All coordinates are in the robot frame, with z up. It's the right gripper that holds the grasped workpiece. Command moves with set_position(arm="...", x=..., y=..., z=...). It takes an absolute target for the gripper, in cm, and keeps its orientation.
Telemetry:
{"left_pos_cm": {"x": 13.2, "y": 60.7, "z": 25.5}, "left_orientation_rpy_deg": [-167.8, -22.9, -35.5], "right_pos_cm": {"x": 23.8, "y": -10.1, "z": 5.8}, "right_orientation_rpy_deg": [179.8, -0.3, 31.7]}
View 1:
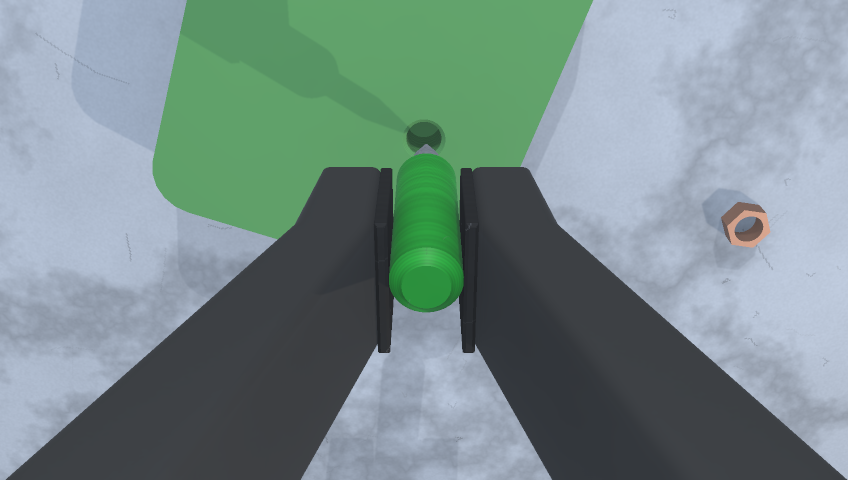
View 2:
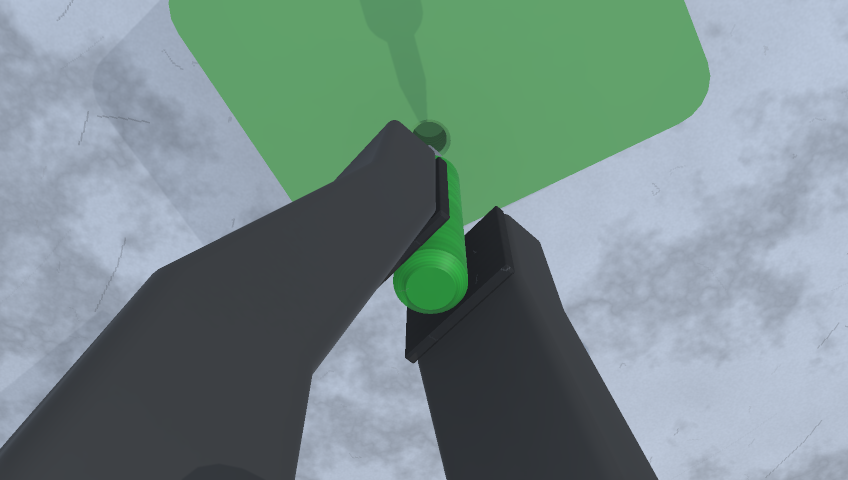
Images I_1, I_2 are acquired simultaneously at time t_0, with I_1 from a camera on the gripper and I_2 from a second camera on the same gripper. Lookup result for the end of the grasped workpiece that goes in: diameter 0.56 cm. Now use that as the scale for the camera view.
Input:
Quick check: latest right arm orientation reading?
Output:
[179.8, -0.3, 31.7]
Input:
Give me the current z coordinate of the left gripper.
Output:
25.5
